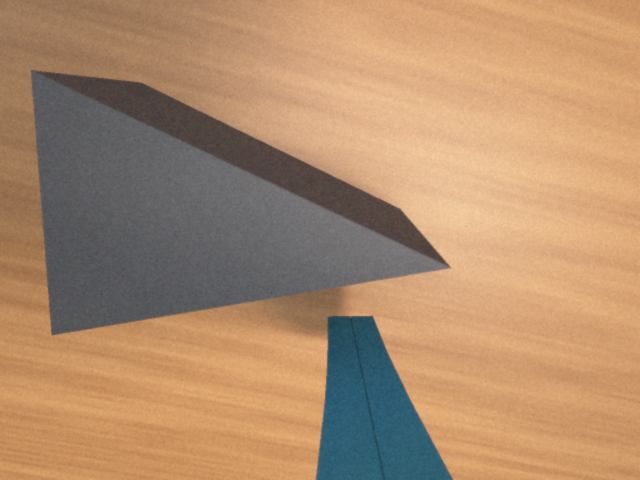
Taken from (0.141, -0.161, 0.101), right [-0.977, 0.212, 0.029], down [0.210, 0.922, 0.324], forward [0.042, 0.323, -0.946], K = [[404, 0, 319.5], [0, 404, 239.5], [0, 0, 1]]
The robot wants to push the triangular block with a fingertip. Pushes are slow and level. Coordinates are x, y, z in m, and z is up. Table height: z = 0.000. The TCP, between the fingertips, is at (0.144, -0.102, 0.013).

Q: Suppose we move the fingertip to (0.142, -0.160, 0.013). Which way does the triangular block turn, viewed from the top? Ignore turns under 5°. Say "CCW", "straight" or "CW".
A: CCW

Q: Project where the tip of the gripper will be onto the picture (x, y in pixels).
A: (308, 110)

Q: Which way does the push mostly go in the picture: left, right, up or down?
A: up

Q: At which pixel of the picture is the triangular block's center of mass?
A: (212, 204)

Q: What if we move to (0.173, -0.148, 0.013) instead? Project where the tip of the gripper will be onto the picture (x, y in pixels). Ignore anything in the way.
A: (177, 197)
